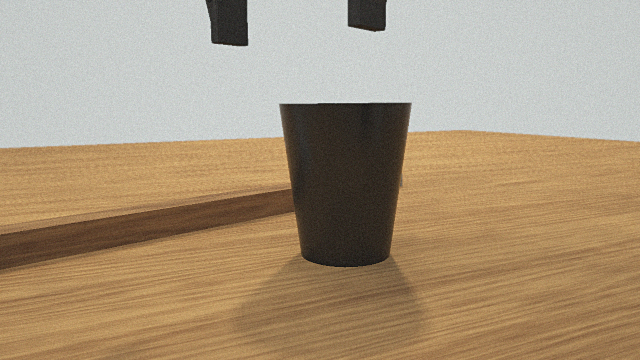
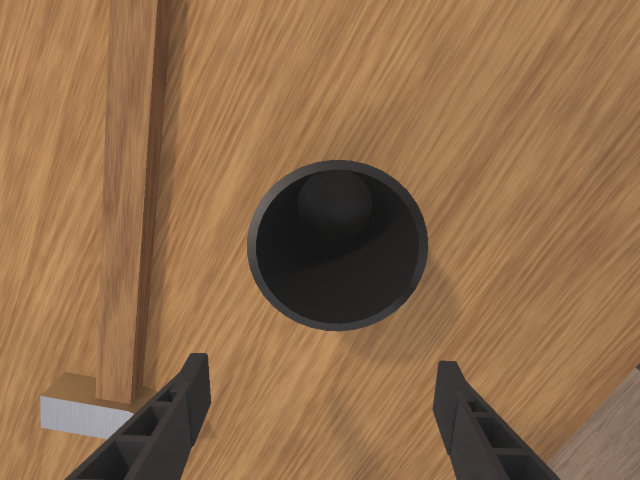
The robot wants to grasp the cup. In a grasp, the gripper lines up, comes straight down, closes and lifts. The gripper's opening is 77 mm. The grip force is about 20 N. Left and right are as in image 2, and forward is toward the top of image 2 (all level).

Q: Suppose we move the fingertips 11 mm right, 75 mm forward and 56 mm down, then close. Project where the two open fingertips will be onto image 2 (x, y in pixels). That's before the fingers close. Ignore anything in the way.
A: [258, 140] and [443, 145]

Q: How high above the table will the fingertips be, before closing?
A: 56 mm

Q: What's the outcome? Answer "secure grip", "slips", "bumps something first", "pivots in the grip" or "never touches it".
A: slips
